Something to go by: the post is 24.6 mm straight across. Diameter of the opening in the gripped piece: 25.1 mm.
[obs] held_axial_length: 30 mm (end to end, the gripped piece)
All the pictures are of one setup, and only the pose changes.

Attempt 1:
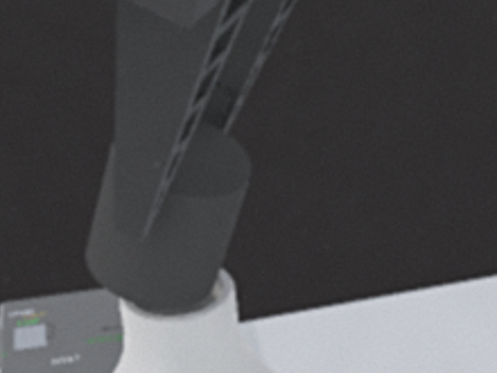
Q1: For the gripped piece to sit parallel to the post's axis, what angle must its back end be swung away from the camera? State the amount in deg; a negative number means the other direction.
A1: 8.9
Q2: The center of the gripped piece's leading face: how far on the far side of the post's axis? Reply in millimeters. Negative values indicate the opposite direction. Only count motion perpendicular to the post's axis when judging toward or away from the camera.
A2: 3
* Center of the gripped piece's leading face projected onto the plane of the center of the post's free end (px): (154, 285)

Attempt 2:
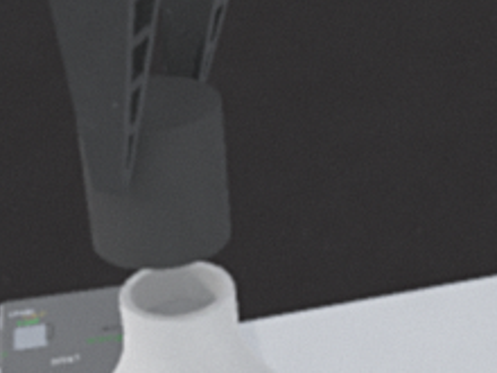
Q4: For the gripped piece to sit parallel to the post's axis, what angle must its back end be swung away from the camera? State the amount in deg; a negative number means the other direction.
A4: -2.6
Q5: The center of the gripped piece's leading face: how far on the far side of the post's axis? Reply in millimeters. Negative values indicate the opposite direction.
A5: -3
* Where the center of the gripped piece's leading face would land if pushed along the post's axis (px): (170, 298)

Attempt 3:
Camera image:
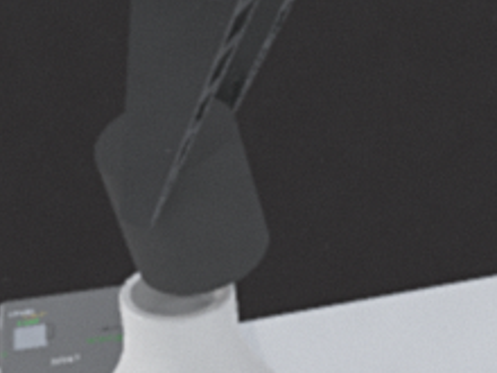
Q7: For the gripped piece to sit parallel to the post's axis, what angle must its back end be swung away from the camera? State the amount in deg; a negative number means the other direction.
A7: 6.3
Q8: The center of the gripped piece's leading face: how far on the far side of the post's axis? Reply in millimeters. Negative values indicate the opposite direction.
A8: -3
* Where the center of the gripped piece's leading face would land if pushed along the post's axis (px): (207, 293)

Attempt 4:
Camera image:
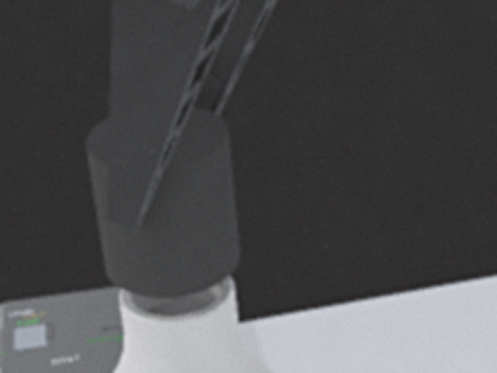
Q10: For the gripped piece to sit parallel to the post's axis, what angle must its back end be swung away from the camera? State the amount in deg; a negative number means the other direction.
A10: 0.0
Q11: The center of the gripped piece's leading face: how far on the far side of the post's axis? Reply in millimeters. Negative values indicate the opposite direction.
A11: 0
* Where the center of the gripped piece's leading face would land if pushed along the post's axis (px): (176, 289)

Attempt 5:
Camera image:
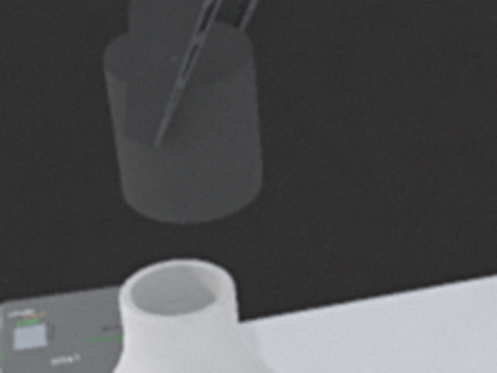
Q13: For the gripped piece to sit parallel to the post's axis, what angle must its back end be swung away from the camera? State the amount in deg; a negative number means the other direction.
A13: 4.6
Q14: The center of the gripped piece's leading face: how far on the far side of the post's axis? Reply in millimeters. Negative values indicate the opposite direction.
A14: -3
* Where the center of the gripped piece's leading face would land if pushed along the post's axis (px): (205, 293)

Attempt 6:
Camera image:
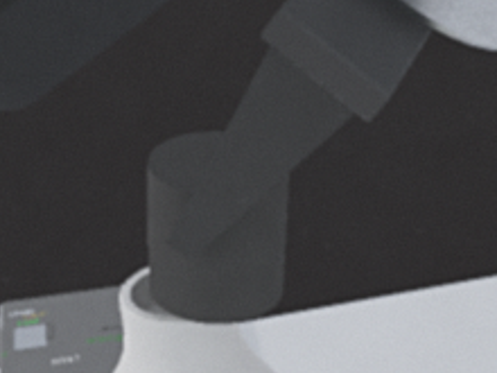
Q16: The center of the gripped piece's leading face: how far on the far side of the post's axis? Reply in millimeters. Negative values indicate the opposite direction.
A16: -4
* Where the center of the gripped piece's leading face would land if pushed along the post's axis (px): (216, 294)

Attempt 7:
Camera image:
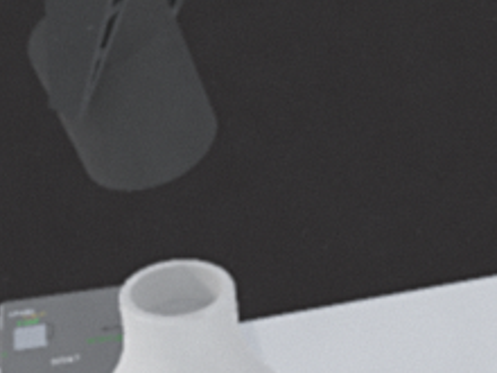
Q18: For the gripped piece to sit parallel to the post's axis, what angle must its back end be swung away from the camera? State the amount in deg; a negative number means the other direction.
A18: 11.1
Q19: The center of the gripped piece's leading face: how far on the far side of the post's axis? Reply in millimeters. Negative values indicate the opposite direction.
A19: 6
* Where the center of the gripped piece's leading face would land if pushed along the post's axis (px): (168, 276)

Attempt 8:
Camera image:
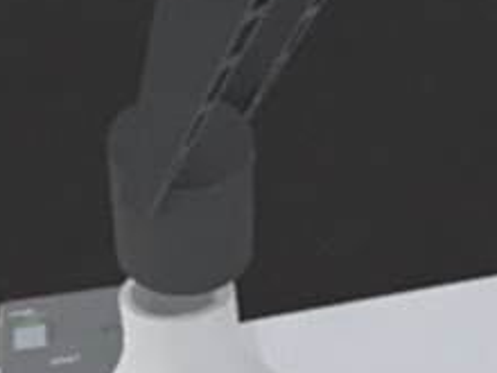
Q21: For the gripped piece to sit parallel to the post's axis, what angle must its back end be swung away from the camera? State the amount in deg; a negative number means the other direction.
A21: 14.8
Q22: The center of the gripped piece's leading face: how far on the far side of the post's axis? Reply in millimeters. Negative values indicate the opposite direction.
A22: -2
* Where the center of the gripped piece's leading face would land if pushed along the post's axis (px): (190, 292)
